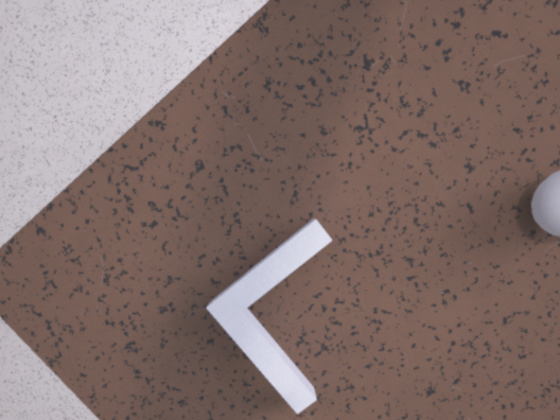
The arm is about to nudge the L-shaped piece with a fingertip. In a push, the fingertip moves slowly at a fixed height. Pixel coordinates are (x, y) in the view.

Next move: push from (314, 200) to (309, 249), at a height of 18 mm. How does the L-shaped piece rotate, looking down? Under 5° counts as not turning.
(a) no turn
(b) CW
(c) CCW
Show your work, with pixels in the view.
In the view, it goes mostly down.
The center of mass is at (269, 313).
The push's line passes right of the center of mass.
Pushing down, right of the center of mass, turns it clockwise.
Answer: b
